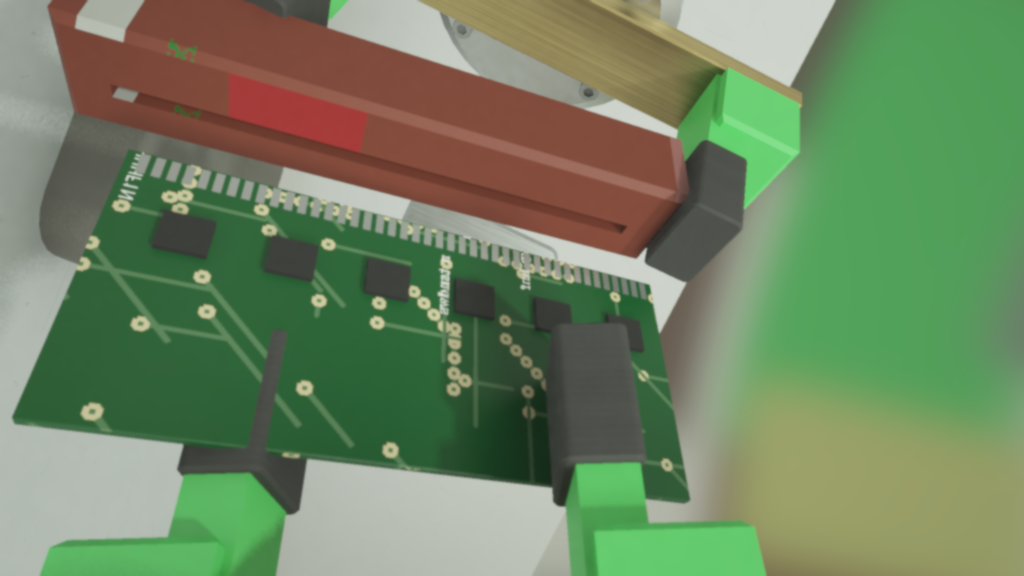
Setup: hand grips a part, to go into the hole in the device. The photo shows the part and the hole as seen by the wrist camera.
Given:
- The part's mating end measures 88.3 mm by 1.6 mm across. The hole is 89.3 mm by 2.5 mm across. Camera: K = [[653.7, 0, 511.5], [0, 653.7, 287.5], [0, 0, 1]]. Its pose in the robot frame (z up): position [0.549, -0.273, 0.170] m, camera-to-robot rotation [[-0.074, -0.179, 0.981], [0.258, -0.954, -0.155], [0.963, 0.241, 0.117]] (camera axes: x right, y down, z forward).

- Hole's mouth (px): (392, 167)
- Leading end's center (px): (426, 228)
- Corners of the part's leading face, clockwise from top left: (145, 152), (640, 281), (635, 285), (145, 159)
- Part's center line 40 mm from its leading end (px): (412, 462)
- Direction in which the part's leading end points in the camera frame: [-0.03, -0.82, 0.57]
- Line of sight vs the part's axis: 50°
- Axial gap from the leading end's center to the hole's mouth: 11 mm
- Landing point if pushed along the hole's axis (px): (433, 179)
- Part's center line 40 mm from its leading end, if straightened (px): (390, 461)
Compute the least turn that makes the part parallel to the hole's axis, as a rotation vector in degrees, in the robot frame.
[3, -3, 1]
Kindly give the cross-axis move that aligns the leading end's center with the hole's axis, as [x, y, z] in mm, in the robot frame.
[-1.1, 0.2, -7.2]
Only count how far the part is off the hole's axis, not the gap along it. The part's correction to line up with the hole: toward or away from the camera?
Toward
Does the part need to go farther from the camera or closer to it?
Closer to the camera, by 1 mm.
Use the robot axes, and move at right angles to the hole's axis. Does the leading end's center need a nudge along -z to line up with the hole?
Yes
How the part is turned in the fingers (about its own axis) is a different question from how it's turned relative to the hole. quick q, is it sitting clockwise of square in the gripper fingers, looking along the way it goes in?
yes
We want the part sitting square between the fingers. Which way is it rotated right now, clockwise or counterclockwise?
Right now it's rotated clockwise, by 24°.
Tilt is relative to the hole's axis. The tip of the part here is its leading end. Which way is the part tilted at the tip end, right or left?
Left
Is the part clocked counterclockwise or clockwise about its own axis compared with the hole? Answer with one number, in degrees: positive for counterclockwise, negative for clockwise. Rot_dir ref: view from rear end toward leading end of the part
-5
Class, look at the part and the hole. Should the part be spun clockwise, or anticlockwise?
anticlockwise
